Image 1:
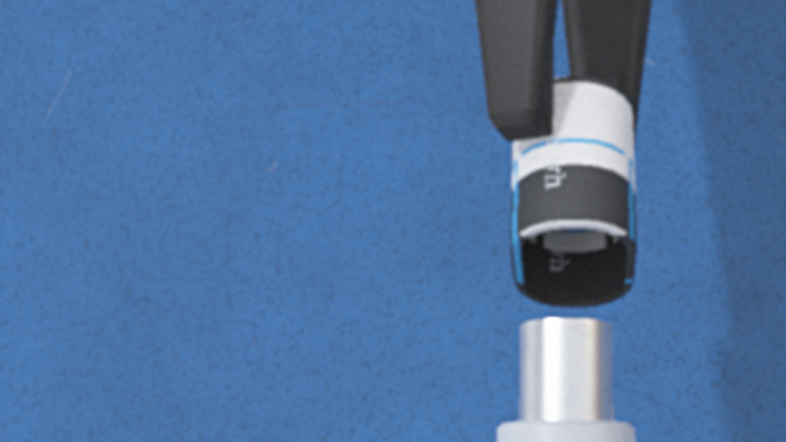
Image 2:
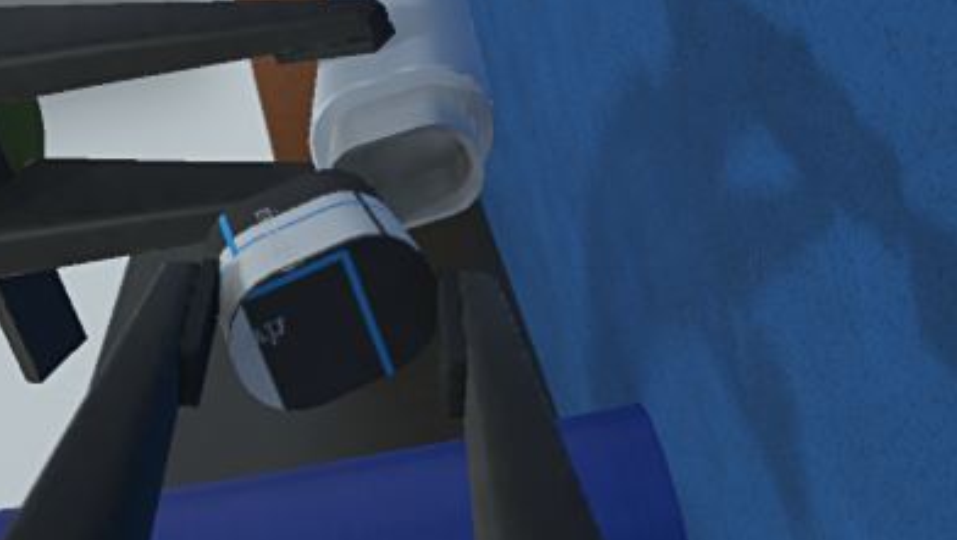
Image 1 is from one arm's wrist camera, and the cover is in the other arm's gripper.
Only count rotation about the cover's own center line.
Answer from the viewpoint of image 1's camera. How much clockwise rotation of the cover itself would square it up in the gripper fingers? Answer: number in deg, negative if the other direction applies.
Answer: -22
